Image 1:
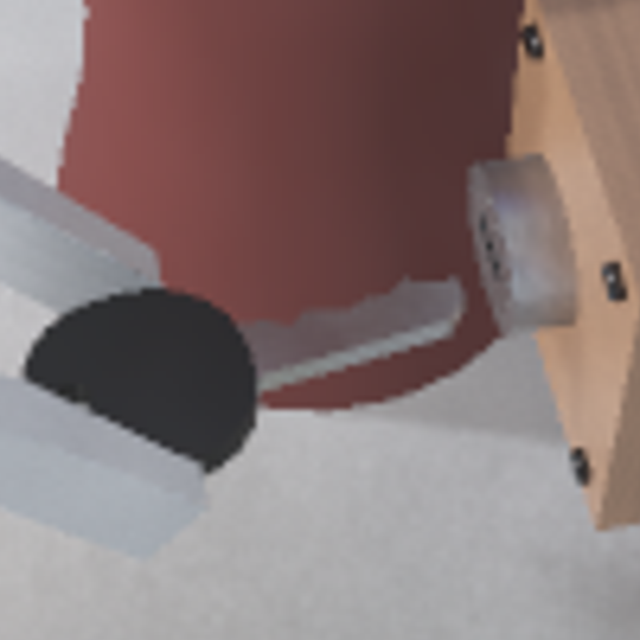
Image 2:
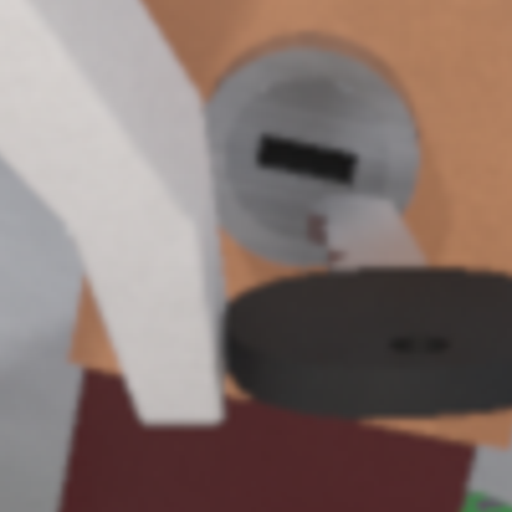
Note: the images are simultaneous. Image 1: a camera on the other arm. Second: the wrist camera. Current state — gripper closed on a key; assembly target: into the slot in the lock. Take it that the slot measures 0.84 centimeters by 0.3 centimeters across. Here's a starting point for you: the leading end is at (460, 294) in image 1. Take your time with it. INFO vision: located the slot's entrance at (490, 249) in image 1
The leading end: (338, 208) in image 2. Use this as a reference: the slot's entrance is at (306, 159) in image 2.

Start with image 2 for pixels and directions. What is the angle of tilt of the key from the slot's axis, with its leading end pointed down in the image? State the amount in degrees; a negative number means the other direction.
1
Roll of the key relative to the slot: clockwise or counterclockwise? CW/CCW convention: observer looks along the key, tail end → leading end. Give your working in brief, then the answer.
Across its leading end, its midline runs from (324, 209) to (352, 208)
Matched to the slot, that would run from (324, 206) to (352, 211)
So it's rolled about 12° counterclockwise
Final answer: counterclockwise
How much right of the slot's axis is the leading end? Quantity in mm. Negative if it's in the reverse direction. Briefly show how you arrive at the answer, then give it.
Leading end at (338, 208), slot at (306, 159)
Gap along the axis ≈ 4.2 mm
Pushed straight in, it lands at (339, 195)
Its miss has a component of 32.1 px right
Scale that way ≈ 11.76 px/mm
Offset = 32.1 / 11.76 = 2.7 mm
Final answer: 2.7
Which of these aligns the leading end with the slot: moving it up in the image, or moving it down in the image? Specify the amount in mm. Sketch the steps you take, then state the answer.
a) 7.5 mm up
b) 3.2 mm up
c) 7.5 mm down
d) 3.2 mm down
Leading end at (338, 208), slot at (306, 159)
Gap along the axis ≈ 4.2 mm
Pushed straight in, it lands at (339, 195)
Its miss has a component of 36.2 px down in the image
Scale that way ≈ 11.42 px/mm
Offset = 36.2 / 11.42 = 3.2 mm
Final answer: b
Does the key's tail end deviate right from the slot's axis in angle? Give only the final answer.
yes
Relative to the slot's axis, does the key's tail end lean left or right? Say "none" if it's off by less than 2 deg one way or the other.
right
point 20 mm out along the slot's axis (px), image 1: (315, 282)
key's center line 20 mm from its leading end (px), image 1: (291, 344)
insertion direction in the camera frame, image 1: [0.98, -0.16, 0.11]
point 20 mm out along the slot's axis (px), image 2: (297, 222)
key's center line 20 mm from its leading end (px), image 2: (370, 271)
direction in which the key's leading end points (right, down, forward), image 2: [-0.17, -0.30, 0.94]
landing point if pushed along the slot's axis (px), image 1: (497, 287)
